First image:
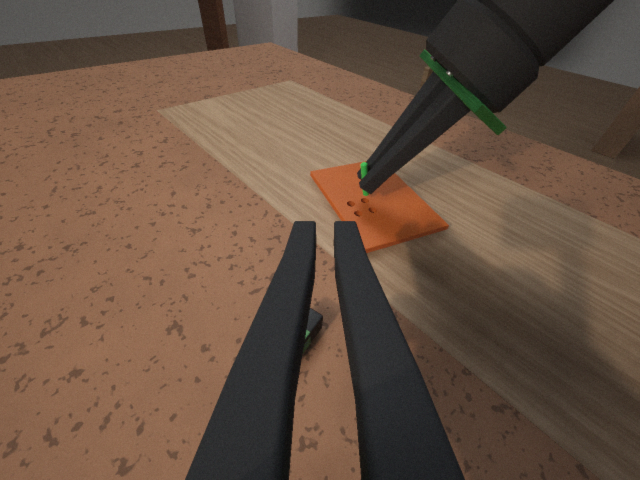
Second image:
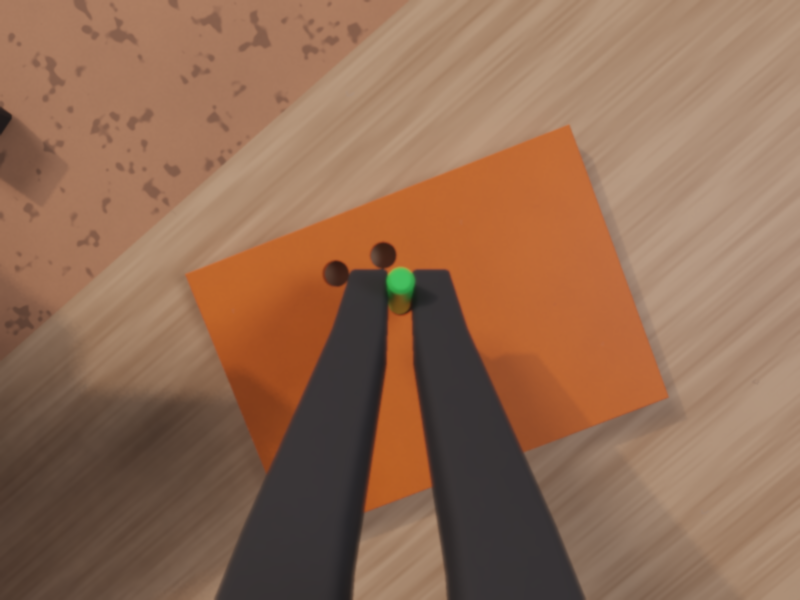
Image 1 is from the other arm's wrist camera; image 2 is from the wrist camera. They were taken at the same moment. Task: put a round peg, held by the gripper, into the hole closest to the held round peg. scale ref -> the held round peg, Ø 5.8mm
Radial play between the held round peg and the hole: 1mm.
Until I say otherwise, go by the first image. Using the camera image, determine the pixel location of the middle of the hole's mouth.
(364, 200)
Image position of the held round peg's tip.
(366, 194)
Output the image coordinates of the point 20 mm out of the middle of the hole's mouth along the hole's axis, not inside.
(368, 182)
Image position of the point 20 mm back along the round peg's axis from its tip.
(364, 176)
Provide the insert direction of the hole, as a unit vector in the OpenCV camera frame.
[-0.06, 0.71, 0.71]
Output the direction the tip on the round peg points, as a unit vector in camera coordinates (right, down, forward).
[0.15, 0.70, 0.70]
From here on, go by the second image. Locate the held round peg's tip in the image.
(399, 303)
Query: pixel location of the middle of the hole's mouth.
(401, 302)
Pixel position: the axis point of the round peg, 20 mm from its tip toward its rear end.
(400, 290)
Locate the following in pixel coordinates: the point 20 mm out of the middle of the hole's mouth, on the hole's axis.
(401, 307)
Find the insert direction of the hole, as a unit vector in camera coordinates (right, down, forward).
[0.00, -0.05, 1.00]
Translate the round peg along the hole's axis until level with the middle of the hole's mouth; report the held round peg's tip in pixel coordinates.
(399, 302)
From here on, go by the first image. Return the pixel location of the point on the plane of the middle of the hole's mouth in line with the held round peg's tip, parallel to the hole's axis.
(364, 200)
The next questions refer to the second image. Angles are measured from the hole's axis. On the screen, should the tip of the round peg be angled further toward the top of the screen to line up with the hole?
Yes
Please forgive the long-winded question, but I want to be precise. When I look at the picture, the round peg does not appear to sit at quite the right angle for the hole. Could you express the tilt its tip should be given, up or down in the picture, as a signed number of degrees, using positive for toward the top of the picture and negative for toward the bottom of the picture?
+12°
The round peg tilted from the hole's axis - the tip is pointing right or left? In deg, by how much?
1° left
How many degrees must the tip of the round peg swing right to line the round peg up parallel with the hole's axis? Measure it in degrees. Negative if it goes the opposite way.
+1
